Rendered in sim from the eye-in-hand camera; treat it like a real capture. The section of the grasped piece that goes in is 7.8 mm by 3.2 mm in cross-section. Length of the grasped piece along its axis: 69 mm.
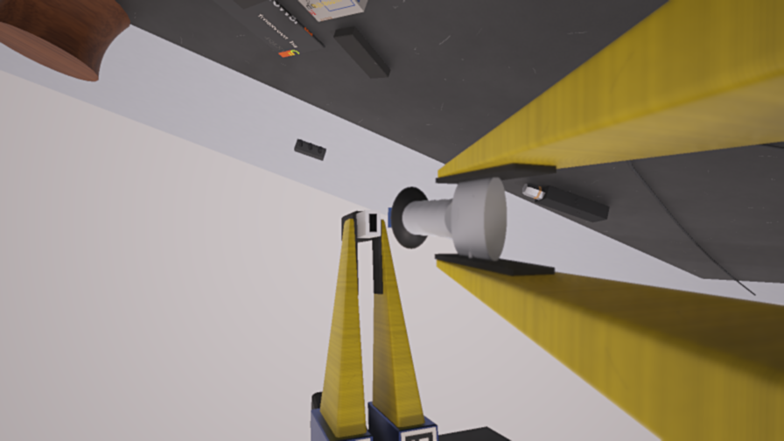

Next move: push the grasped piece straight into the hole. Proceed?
No. Swing the grasped piece's rear end 6° up in the image, pivoting on its leading end. Then guide it straight in.
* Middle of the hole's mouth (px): [373, 222]
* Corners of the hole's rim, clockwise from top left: [368, 213], [376, 213], [377, 232], [369, 232]
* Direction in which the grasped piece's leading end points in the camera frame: [-0.33, -0.01, 0.94]
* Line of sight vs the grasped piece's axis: 20°
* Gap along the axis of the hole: 23.0 mm
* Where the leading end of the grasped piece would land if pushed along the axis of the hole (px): [373, 222]
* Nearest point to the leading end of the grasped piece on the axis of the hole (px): [391, 217]
